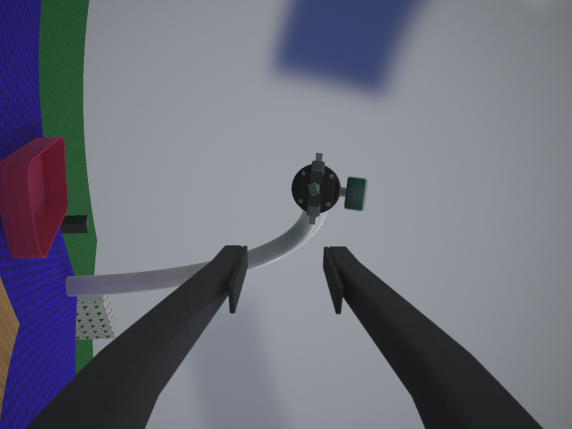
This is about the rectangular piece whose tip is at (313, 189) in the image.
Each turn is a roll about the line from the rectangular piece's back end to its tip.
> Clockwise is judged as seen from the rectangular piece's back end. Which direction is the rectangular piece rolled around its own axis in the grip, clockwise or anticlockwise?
clockwise
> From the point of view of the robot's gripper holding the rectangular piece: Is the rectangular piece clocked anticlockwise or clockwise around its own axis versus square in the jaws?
clockwise
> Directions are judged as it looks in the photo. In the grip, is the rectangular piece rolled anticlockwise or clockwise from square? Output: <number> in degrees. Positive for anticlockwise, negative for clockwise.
27
